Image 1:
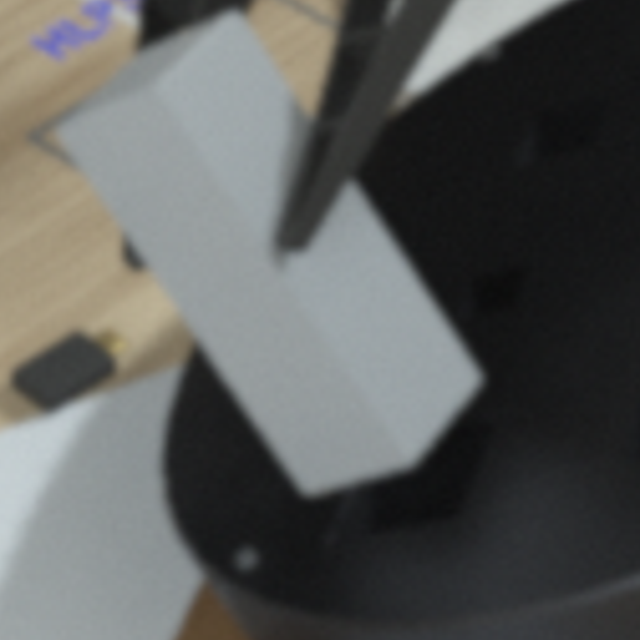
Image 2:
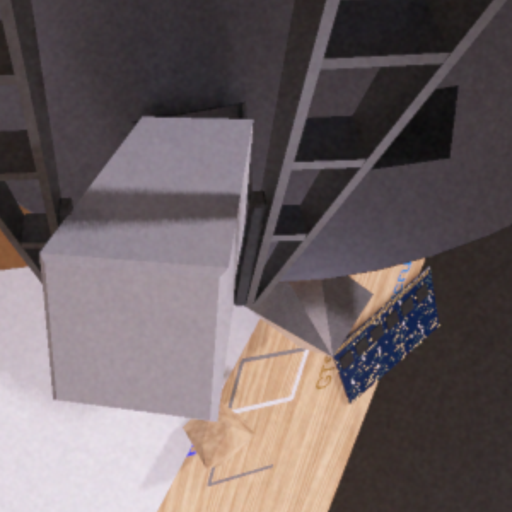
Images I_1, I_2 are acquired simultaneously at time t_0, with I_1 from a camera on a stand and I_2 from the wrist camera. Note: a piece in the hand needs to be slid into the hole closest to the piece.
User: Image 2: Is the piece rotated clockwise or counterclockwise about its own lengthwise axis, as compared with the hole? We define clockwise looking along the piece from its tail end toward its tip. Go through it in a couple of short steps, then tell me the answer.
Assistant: Across its tip, its midline runs from (147, 168) to (244, 172)
Matched to the hole, that would run from (147, 175) to (244, 165)
So it's rolled about 9° clockwise
Answer: clockwise
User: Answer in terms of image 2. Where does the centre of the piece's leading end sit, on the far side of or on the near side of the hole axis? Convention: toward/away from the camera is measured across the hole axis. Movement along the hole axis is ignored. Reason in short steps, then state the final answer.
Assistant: Image 2: tip at (194, 170), hole at (194, 163)
Image 1: tip at (396, 440), hole at (413, 477)
Let g be the gap along the axis, d the offset away from image 2's camera, and s the offset to the right in image 2
s ≈ 0.0 mm
In image 2 it looks 1.9 mm out along the axis: 0.43 g + 0.9 d = 1.9
In image 1 it looks 8.1 mm out along the axis: 0.87 g - 0.38 d - 0.32 s = 8.1
Solving: g = 8.5 mm, d = -1.9 mm
Answer: near side
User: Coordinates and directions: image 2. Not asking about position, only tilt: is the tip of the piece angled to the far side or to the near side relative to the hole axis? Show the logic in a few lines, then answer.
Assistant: Tip at (194, 170)
50 mm back along its center line: (168, 241)
If it were straight, that would be at (201, 267)
The difference has a component of 26.4 px to the near side
At about 3.73 px/mm, that's 26.4 / 3.73 = 7.1 mm
Its tail end leans asin(7.1 / 50) = 8° that way, so its tip points to the far side
Answer: far side
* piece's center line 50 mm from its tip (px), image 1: (262, 242)
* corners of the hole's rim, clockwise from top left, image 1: (373, 442), (497, 414), (455, 514), (328, 540)
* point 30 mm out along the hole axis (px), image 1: (342, 368)
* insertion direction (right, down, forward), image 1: [0.48, 0.74, 0.48]
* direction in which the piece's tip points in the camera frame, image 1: [0.53, 0.79, 0.30]
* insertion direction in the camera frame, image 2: [0.10, -0.61, 0.79]
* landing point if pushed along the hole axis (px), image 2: (194, 157)
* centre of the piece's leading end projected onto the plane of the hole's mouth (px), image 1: (416, 470)
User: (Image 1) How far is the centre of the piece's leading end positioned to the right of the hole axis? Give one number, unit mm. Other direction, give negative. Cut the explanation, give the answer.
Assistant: 1.2
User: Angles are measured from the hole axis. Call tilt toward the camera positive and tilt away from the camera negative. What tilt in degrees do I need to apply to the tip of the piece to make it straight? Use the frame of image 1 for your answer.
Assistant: -11°
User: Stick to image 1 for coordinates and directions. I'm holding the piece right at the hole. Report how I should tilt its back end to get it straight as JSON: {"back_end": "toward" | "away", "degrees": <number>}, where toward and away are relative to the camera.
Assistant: {"back_end": "toward", "degrees": 11}
